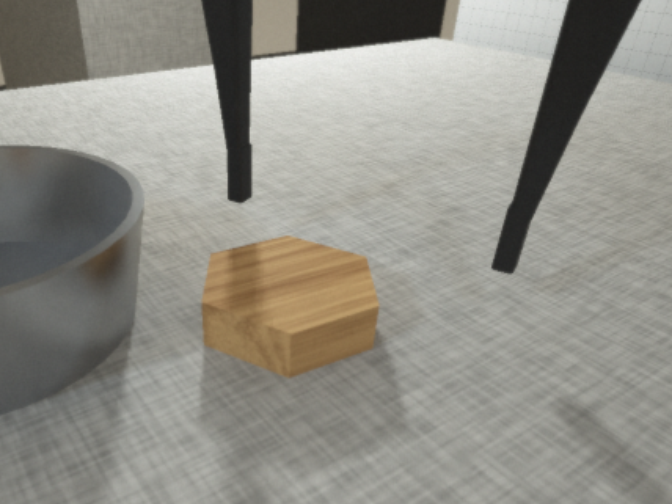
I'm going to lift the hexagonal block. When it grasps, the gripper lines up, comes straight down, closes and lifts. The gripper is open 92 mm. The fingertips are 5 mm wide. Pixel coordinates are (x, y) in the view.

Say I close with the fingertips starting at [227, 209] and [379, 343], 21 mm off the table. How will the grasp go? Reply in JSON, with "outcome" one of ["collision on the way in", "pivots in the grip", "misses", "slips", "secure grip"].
{"outcome": "misses"}
